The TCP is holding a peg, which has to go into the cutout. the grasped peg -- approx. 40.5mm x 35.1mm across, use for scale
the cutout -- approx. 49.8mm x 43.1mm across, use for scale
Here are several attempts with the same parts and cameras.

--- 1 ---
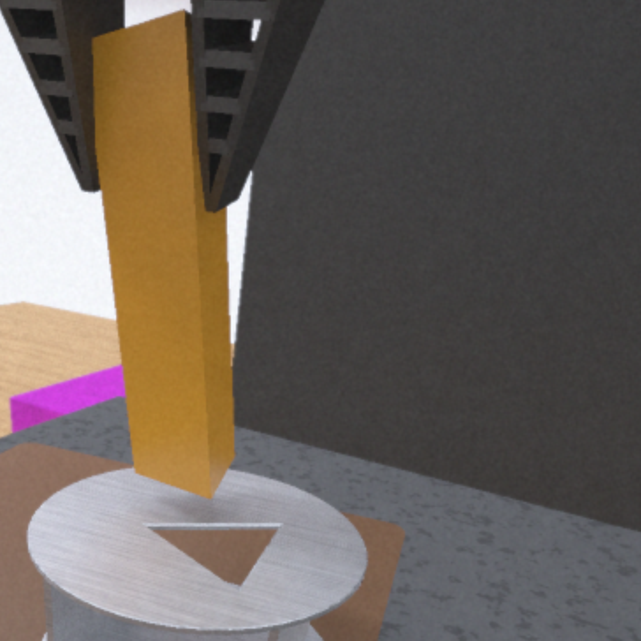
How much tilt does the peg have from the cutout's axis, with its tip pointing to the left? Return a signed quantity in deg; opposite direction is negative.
-7.8
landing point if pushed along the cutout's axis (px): (191, 504)

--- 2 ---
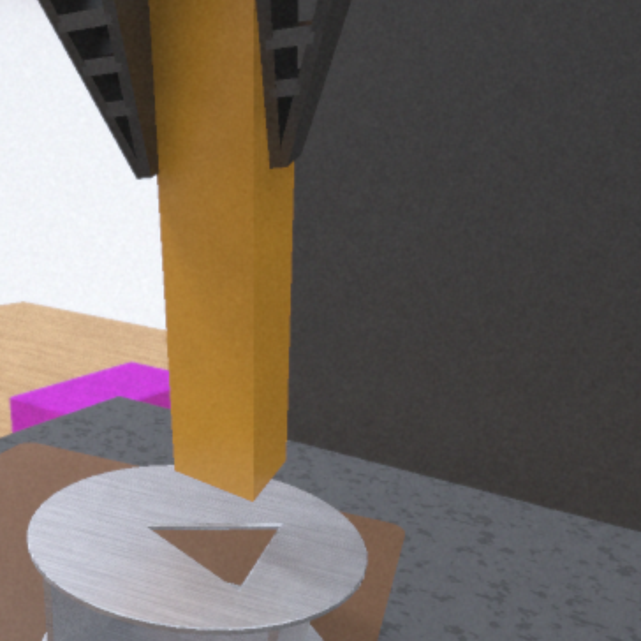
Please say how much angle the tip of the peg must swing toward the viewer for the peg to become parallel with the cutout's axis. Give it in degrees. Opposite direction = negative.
-2.3
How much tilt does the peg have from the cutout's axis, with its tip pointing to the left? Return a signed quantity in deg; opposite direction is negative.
-6.9
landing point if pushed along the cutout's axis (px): (231, 531)

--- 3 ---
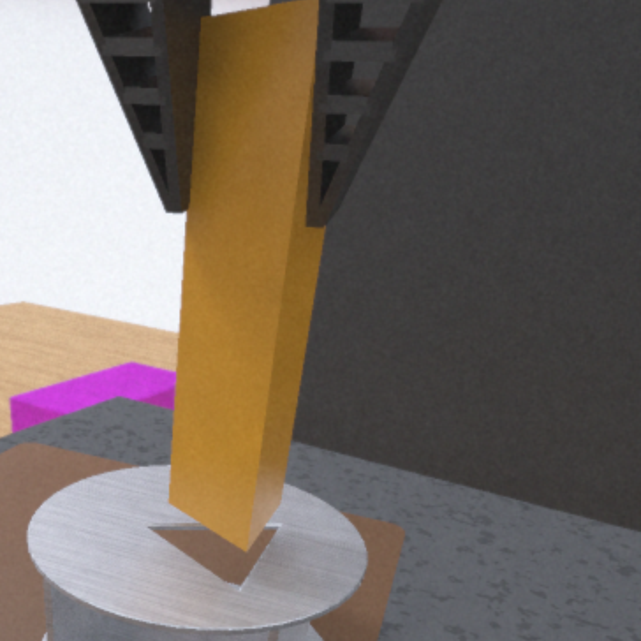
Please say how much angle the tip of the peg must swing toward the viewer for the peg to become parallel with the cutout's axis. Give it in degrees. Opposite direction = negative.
-0.4
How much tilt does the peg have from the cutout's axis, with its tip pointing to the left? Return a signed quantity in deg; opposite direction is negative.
+0.2
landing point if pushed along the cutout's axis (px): (228, 545)

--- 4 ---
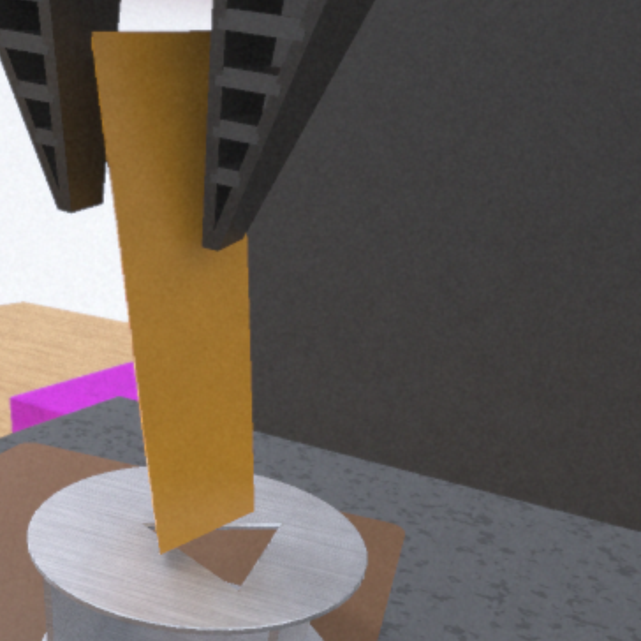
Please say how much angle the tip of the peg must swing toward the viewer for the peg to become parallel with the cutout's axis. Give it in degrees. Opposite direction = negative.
+3.1
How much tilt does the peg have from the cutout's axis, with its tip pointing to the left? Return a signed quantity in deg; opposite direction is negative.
-8.5
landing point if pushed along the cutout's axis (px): (187, 534)

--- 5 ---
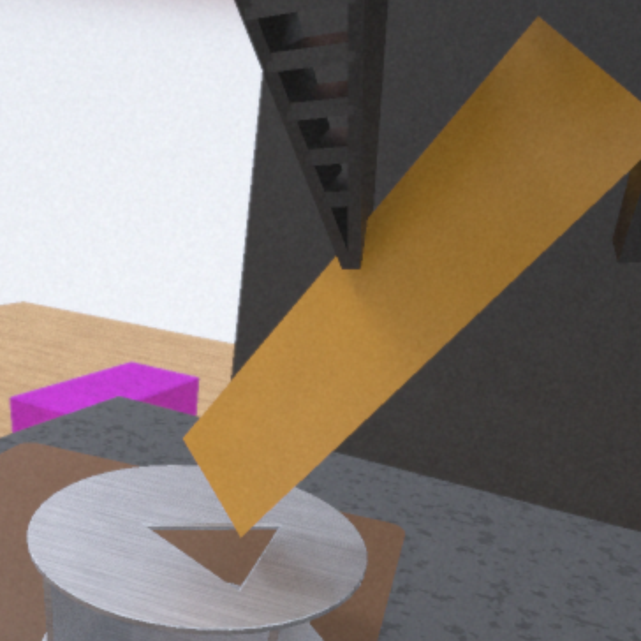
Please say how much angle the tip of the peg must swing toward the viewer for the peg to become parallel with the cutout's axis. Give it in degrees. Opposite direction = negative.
+9.8
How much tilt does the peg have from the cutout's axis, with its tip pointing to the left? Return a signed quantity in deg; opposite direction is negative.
+33.3
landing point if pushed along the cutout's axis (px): (227, 543)

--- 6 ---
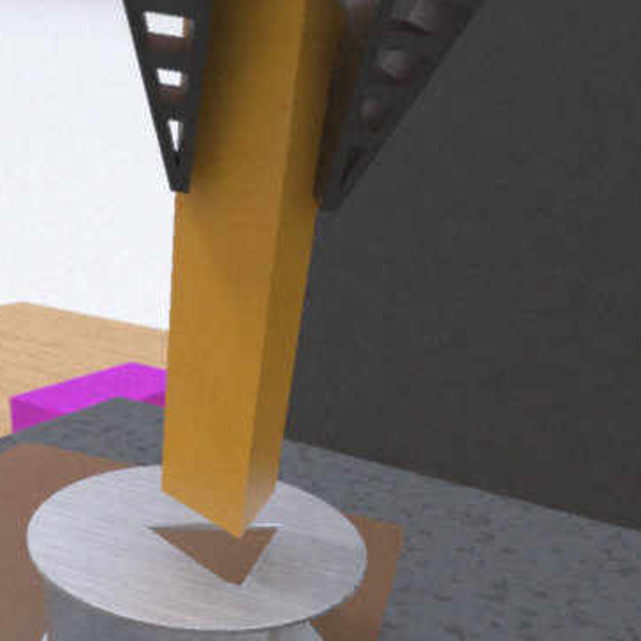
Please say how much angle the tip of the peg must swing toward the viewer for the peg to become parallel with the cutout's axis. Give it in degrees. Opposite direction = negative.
+0.1
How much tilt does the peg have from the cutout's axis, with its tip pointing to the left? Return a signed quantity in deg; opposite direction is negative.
-0.1
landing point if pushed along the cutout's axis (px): (220, 544)

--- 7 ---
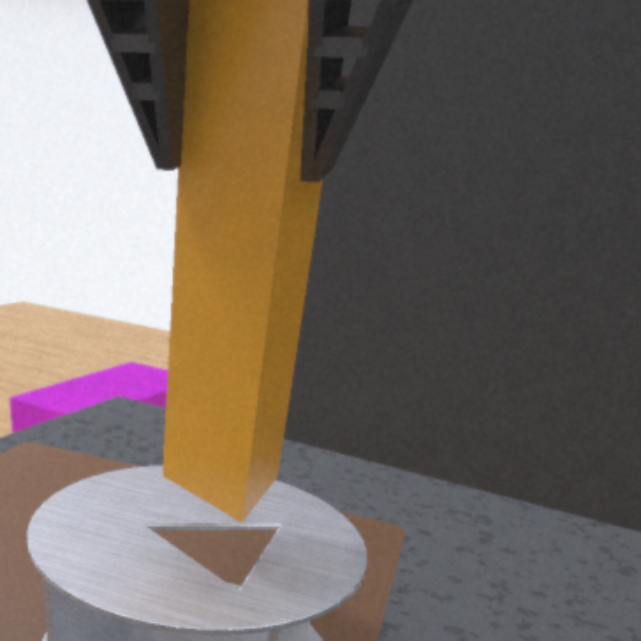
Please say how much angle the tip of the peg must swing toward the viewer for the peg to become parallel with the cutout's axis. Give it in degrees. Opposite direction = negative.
0.0
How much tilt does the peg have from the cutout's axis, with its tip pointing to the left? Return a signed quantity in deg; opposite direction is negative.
0.0
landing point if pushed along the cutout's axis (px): (221, 543)
